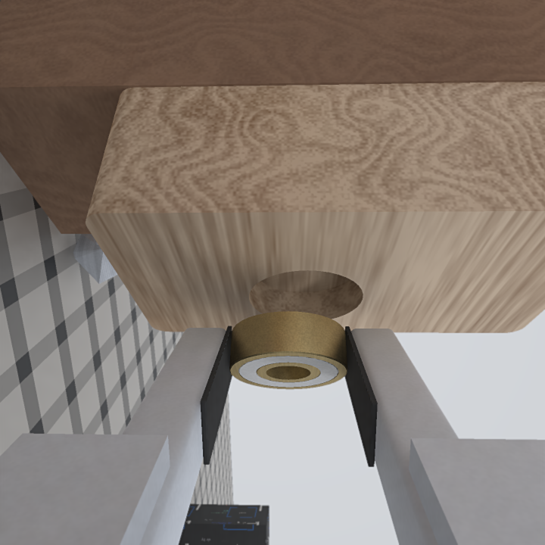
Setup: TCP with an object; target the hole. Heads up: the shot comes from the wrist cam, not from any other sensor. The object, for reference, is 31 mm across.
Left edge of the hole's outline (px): [249, 299]
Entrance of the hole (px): [305, 299]
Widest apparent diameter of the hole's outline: 114 px
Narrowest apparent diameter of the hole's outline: 51 px
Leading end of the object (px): [288, 335]
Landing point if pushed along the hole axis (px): [288, 303]
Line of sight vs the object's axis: 68°
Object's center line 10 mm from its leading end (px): [288, 370]
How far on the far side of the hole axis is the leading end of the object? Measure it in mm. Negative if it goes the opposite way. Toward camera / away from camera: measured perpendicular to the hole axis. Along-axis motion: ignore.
2.5
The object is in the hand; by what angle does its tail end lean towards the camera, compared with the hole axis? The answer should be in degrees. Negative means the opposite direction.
0
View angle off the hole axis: 63°
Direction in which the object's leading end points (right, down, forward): [0.02, -0.87, 0.50]
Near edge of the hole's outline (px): [306, 270]
